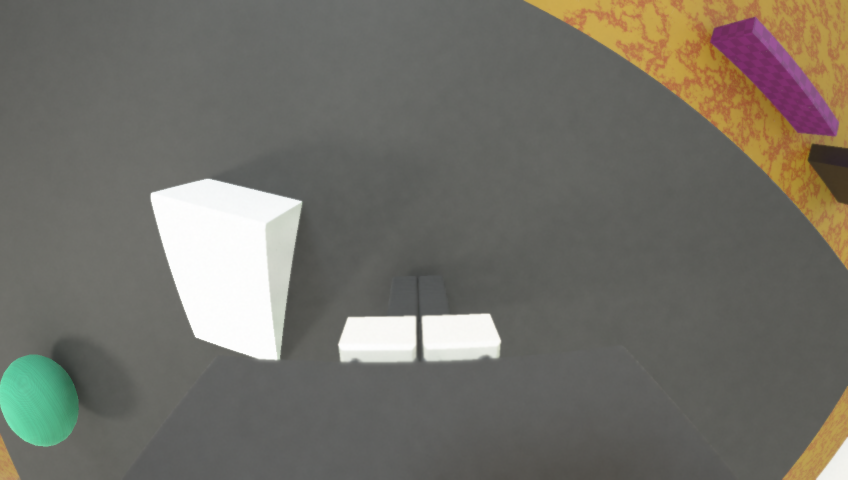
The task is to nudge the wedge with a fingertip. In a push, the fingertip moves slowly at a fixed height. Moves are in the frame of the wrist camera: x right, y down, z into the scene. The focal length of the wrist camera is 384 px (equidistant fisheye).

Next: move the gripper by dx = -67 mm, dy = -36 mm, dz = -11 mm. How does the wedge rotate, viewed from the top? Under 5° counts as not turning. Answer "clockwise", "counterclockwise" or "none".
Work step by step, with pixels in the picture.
The push goes from (418, 300) to (265, 218).
In the picture, it goes mostly left.
The center of mass is at (230, 261). Projected to the push's height, it's at (240, 254).
The push's line passes above the center of mass.
Pushing left, above the center of mass, turns it counterclockwise.
Answer: counterclockwise

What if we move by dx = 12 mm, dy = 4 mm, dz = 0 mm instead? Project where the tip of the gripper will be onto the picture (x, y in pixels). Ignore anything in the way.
(446, 308)
